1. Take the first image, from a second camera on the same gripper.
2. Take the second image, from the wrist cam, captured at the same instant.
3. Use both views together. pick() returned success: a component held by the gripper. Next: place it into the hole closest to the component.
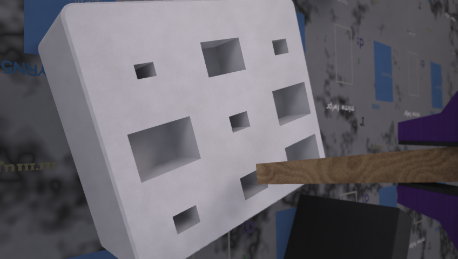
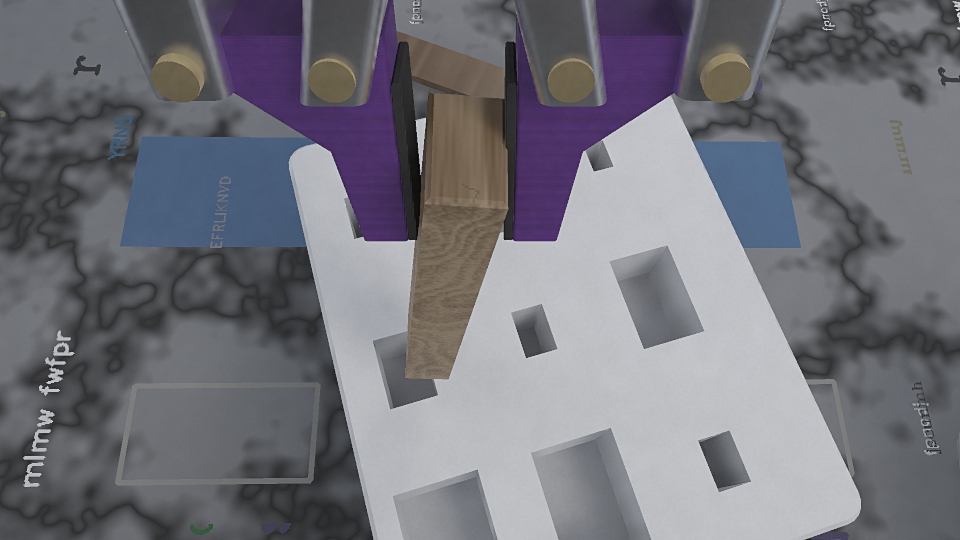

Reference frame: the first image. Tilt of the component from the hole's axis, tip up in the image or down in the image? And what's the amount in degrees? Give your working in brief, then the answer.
Tip at [267, 173]
50 mm back along its center line: [373, 167]
If it were straight, that would be at [376, 182]
The difference has a component of 14.6 px up in the image
At about 3.04 px/mm, that's 14.6 / 3.04 = 4.8 mm
Its tail end leans asin(4.8 / 50) = 6° that way, so its tip points down in the image
Answer: Down, 6°
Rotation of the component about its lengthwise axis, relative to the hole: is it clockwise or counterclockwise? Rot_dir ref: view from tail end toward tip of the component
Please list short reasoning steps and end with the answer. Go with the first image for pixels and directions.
Across its tip, its midline runs from [266, 164] to [268, 181]
Matched to the hole, that would run from [264, 165] to [269, 181]
So it's rolled about 17° clockwise
Answer: Clockwise
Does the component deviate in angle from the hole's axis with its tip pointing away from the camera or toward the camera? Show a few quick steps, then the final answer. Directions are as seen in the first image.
If it were straight, the component would be seen about 46° from end-on
It's seen about 44° from end-on
Its tail end leans 46 - 44 = 2° toward the camera, so its tip points away from the camera
Answer: Away
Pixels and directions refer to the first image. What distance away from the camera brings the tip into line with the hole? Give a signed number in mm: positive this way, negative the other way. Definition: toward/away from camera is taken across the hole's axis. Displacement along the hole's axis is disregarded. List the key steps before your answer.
The first image: tip at [267, 173], hole at [254, 183]
The second image: tip at [427, 346], hole at [405, 367]
Let g be the gap along the axis, d the offset away from the first image's camera, and s the offset downward in the first image
s ≈ -5.2 mm
In the first image it looks 5.2 mm out along the axis: 0.69 g + 0.72 d + 0.02 s = 5.2
In the second image it looks 2.7 mm out along the axis: 0.24 g - 0.85 d + 0.46 s = 2.7
Solving: g = 10.8 mm, d = -3.0 mm
Answer: 3.0
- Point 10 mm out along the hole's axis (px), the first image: [269, 184]
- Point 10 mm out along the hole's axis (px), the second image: [401, 356]
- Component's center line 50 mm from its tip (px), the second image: [447, 249]
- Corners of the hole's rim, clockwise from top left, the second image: [372, 340], [419, 327], [438, 395], [390, 409]
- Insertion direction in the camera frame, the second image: [-0.04, 0.37, 0.93]
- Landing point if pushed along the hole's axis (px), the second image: [430, 358]
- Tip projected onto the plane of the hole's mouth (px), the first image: [251, 171]
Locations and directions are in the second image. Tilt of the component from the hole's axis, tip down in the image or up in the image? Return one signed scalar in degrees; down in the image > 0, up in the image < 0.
1
